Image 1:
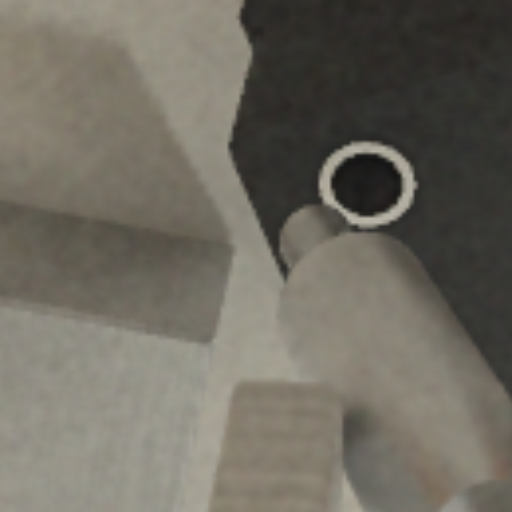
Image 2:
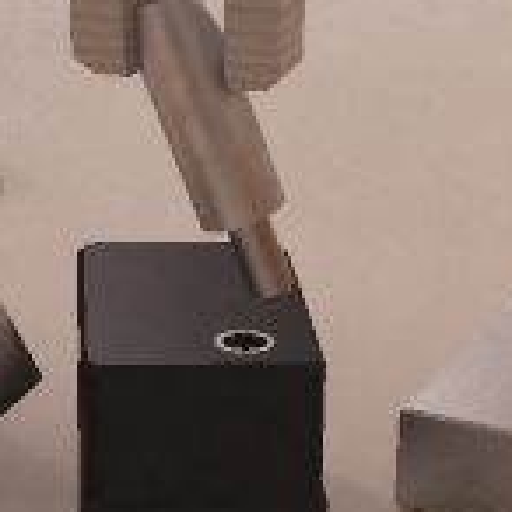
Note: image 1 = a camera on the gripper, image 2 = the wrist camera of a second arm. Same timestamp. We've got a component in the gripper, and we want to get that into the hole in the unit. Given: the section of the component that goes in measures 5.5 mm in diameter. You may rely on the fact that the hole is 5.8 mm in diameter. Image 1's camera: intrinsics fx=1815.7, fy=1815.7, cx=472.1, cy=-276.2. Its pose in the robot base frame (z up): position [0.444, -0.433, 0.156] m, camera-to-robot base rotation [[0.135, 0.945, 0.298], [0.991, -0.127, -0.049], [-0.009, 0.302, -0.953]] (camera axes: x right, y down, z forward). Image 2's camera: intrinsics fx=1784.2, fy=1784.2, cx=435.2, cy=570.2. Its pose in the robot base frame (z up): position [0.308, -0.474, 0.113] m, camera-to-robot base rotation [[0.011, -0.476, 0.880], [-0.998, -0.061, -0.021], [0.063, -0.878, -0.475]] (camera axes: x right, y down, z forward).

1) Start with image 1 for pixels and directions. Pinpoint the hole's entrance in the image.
[367, 184]

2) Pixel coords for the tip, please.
[312, 233]

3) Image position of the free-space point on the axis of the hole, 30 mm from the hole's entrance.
[336, 441]

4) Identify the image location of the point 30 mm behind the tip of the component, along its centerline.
[439, 456]

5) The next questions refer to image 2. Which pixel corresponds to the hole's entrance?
[244, 341]

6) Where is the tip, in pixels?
[274, 294]

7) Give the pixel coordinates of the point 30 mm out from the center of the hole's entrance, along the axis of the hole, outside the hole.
[247, 103]

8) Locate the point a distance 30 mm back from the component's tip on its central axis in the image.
[186, 62]

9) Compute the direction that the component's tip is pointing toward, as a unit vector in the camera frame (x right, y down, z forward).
[0.30, 0.82, 0.49]

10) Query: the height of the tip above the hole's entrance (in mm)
6.7 mm

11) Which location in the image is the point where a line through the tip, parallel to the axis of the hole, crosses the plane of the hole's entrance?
[273, 344]

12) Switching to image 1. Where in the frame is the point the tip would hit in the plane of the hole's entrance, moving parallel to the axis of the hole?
[319, 184]

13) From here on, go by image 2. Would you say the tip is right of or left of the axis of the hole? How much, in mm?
Right, 3.7 mm

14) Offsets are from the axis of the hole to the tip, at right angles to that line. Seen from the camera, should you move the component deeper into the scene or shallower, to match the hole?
Deeper

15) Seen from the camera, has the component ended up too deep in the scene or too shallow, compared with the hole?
Too shallow

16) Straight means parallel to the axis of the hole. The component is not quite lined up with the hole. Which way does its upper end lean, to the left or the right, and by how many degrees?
To the left, 21.0°

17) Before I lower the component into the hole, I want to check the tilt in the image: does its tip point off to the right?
Yes

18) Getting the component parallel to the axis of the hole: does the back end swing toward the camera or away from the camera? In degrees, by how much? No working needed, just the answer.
Away, 0.8 degrees

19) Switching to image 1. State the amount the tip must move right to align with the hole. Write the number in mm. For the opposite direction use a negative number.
+3.7

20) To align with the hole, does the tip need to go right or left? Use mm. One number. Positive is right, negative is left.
+3.7
